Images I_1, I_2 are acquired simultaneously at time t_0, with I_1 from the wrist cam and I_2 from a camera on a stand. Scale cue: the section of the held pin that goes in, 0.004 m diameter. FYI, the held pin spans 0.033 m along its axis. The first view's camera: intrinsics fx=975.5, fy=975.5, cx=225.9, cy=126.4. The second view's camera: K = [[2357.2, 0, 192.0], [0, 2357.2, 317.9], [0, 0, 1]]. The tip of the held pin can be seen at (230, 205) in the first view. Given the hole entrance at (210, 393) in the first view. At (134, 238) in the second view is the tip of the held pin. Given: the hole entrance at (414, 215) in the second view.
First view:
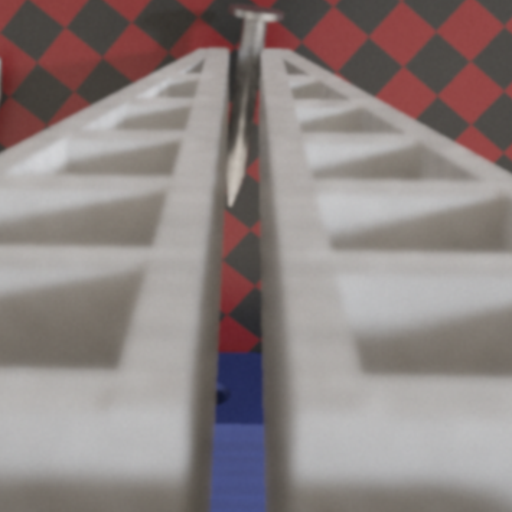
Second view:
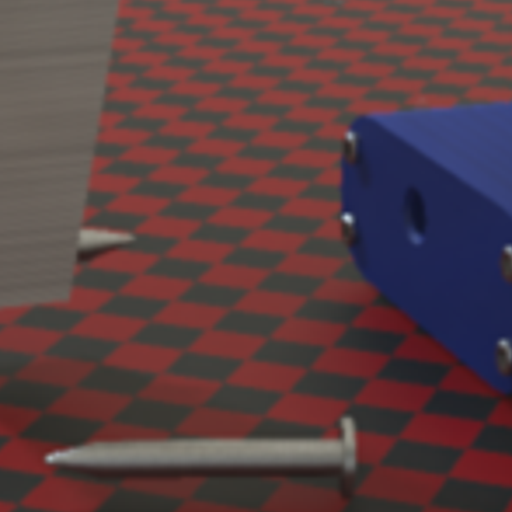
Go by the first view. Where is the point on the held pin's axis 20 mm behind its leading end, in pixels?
(245, 88)

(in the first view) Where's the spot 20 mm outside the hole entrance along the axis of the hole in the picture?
(210, 292)

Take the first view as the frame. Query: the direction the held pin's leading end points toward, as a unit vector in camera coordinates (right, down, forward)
[-0.13, 0.96, 0.25]

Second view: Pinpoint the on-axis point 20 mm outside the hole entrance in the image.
(265, 230)

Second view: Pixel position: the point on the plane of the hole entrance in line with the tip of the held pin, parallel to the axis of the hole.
(404, 211)

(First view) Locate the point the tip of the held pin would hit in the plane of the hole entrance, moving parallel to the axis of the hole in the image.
(228, 392)

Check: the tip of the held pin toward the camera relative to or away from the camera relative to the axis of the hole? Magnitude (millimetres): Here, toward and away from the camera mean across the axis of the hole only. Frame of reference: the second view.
Away, 3 mm

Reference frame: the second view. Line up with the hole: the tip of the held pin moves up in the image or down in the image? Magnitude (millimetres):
Down, 1 mm

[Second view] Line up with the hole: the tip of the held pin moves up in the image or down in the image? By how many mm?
Down, 1 mm

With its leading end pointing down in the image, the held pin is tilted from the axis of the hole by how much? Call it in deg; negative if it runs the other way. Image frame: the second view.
-2

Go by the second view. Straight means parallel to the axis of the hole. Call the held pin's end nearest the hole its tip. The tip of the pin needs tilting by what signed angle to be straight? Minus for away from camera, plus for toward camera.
-8°

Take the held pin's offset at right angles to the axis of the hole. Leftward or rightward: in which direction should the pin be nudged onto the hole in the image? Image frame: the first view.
Leftward

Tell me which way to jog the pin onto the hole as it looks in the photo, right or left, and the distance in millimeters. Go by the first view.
Left, 3 millimeters
